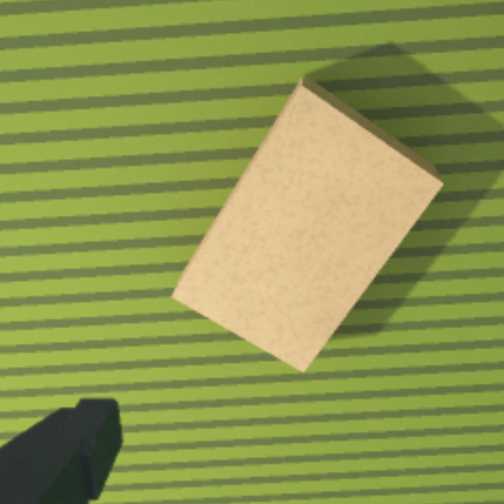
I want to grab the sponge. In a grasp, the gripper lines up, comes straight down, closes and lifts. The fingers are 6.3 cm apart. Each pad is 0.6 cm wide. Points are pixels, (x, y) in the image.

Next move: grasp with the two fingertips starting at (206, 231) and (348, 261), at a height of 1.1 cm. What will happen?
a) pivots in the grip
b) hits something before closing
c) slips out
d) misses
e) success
b
